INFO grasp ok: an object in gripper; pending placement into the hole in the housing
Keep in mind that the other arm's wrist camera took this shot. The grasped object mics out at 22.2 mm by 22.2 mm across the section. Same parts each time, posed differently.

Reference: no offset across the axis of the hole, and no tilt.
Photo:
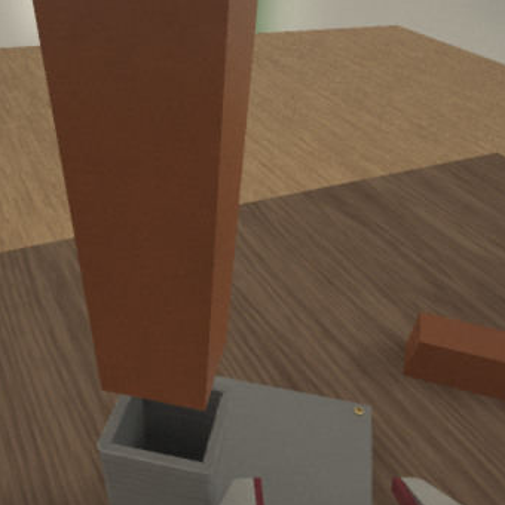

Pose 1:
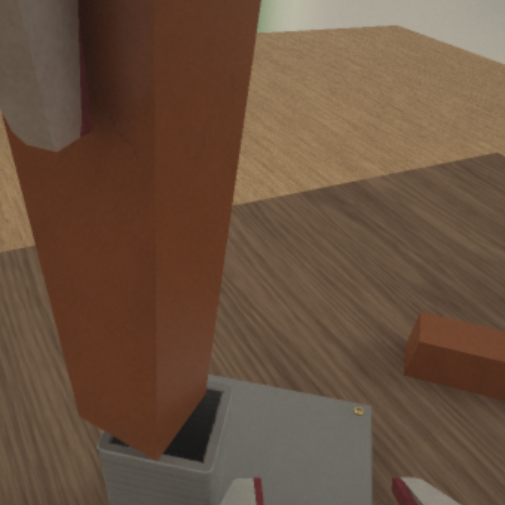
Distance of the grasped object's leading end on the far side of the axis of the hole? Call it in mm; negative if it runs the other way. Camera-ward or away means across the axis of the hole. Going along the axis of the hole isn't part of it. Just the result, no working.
1.9
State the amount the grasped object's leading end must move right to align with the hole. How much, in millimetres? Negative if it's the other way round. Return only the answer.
6.0
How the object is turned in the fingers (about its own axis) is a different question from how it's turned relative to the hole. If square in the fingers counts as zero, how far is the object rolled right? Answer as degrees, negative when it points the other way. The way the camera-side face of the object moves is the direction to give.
-7.7
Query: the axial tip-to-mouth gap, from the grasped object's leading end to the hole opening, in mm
2.3 mm

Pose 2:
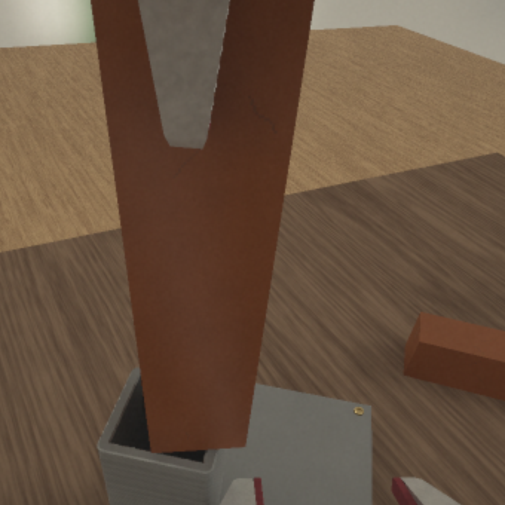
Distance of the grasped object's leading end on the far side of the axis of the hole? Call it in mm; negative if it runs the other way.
0.2
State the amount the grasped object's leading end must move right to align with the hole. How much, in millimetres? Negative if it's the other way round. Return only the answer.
-6.6
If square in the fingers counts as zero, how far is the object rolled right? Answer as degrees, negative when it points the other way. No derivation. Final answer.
8.9
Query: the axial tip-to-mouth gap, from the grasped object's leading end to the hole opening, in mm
1.1 mm

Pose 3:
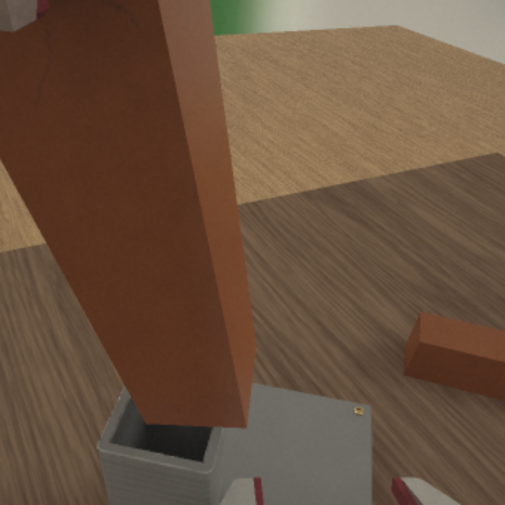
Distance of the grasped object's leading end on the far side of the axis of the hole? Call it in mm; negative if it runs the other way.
-2.4
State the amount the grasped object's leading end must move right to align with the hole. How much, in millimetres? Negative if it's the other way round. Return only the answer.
-7.9
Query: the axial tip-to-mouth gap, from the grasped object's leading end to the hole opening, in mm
14.9 mm

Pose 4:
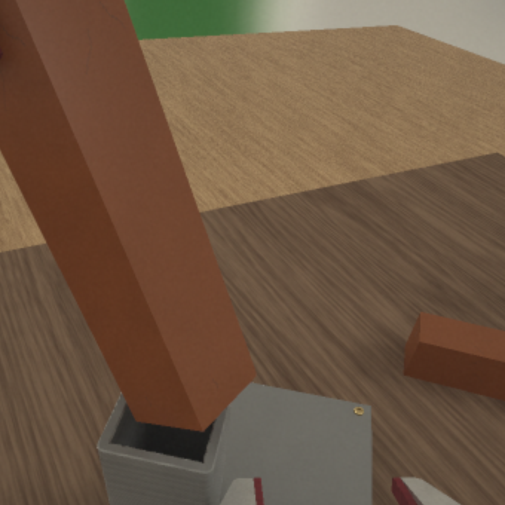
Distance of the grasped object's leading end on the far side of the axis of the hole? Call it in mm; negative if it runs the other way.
0.1
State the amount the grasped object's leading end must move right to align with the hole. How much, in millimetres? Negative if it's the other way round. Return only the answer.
-6.7
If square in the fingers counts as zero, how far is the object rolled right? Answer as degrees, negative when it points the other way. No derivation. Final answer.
-0.8
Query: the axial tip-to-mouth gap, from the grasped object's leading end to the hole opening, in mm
6.3 mm

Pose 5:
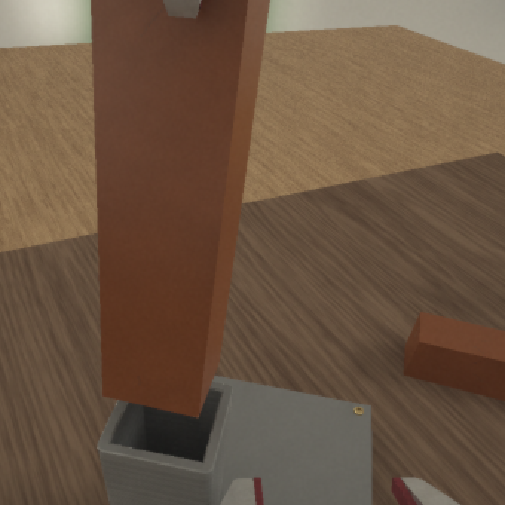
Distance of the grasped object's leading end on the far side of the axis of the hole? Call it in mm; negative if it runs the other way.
3.6
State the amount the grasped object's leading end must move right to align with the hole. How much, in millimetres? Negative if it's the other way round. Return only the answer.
0.8
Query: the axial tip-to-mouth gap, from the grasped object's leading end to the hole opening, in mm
9.5 mm

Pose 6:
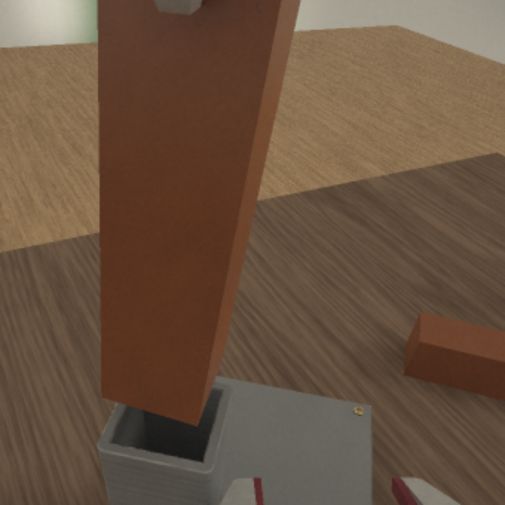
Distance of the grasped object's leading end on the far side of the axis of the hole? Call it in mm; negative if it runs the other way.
2.0
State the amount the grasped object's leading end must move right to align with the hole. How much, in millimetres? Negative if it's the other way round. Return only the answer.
0.7
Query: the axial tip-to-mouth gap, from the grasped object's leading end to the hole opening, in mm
11.3 mm

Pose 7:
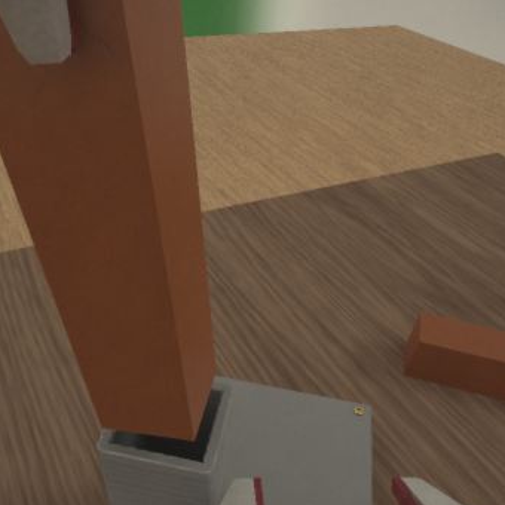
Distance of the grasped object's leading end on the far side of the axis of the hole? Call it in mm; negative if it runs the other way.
0.7
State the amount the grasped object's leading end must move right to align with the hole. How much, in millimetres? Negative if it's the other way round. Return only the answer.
1.7
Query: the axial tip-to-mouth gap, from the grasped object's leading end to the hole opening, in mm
5.7 mm
